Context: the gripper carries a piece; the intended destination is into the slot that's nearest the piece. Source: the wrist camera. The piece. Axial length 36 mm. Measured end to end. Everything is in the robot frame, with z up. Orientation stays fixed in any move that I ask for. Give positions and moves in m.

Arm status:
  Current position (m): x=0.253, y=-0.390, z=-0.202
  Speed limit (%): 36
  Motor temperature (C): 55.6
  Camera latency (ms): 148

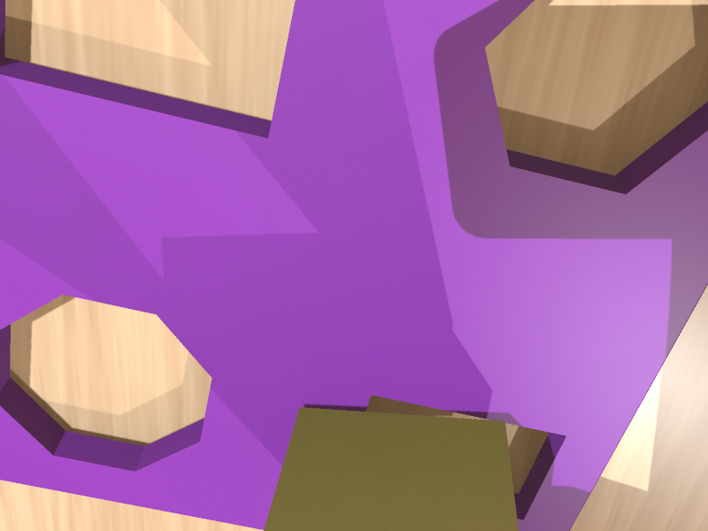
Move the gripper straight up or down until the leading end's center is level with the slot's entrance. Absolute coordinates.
x=0.253, y=-0.390, z=-0.206
